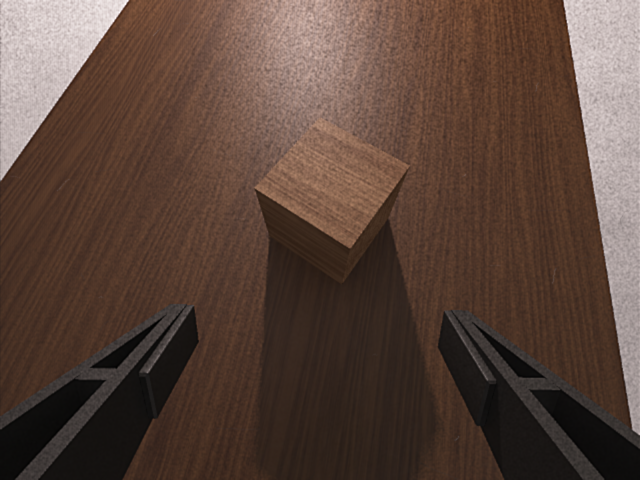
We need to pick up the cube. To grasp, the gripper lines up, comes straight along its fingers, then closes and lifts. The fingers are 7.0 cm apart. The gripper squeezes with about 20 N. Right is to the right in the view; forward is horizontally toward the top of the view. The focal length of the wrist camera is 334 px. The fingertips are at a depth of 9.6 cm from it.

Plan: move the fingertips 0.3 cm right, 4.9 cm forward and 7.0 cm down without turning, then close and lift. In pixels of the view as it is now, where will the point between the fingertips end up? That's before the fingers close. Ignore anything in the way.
(323, 256)

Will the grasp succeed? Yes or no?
No

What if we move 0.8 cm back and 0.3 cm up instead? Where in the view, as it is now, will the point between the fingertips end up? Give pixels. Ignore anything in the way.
(318, 354)

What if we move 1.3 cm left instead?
(274, 325)

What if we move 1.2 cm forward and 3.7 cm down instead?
(318, 312)

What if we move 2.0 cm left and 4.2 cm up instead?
(202, 283)
